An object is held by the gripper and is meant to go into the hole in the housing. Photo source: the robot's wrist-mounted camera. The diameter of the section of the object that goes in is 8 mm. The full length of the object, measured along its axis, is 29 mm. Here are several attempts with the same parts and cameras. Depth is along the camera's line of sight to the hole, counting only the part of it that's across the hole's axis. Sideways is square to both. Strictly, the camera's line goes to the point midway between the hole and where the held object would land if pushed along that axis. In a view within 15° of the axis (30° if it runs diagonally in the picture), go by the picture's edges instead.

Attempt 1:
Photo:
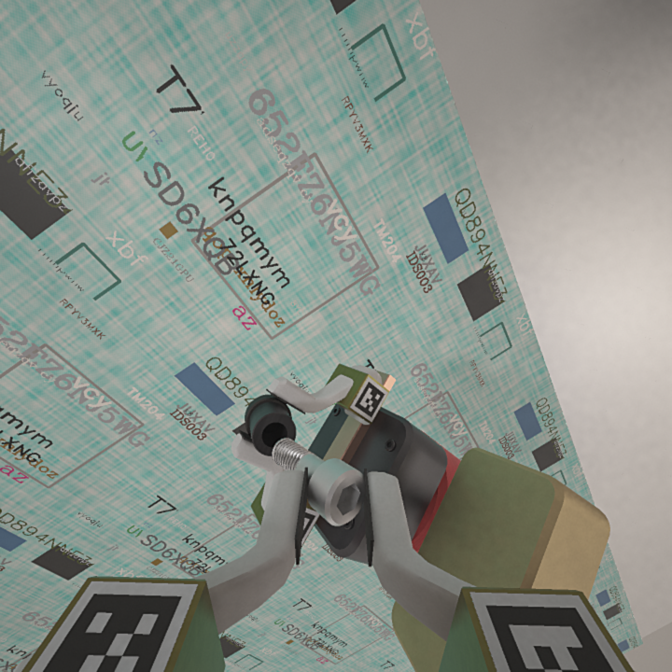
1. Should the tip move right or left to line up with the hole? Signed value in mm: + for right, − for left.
-1

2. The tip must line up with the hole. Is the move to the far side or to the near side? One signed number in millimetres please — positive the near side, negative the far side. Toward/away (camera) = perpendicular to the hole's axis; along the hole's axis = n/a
1
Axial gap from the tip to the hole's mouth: 12 mm

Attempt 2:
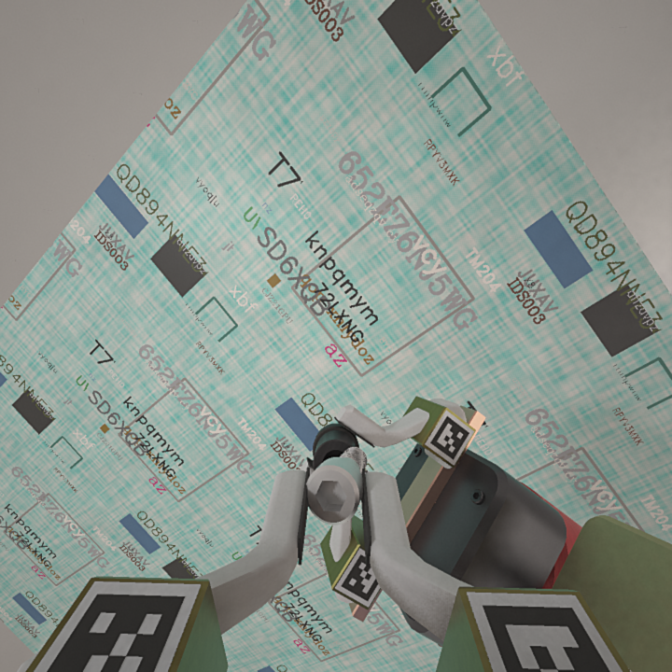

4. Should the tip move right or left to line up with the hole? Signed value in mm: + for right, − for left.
-6

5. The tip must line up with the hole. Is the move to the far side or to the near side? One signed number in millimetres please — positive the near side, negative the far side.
-2
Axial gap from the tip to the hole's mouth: 3 mm

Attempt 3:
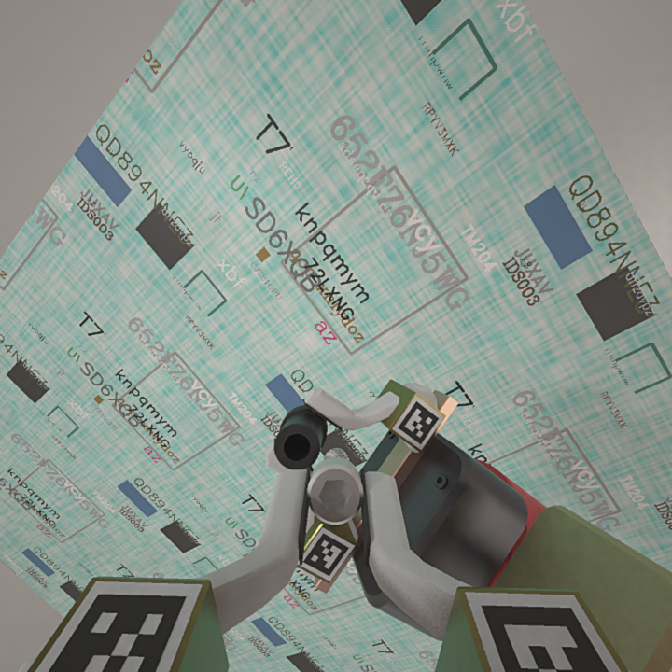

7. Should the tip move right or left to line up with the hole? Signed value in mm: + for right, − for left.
-13

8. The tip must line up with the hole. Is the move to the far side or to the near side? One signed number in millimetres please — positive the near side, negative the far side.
1
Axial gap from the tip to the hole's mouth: 1 mm
